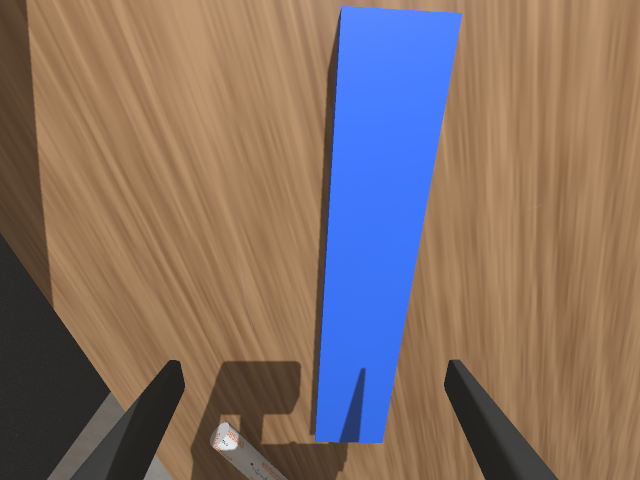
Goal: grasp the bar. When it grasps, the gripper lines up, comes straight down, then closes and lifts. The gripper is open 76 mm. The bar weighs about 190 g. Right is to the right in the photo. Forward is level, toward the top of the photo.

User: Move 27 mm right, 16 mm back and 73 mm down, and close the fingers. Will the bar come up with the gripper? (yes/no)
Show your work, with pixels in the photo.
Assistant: Open fingertips: [294, 286] and [439, 287]
Their height above the table: 15 mm
Way in: clear.
The fingers overlap it by 6 mm from their tips.
Width at the pads: 43 mm
Once gripped, the pads press on it head-on.
Weight: about 190 g
Center of mass: [364, 277], 3 mm horizontally from the middle of where it's gripped
The pads can hold that.
Answer: yes

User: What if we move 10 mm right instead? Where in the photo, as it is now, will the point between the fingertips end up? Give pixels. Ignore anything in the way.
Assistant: [350, 372]

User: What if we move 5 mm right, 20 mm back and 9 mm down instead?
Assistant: [329, 396]
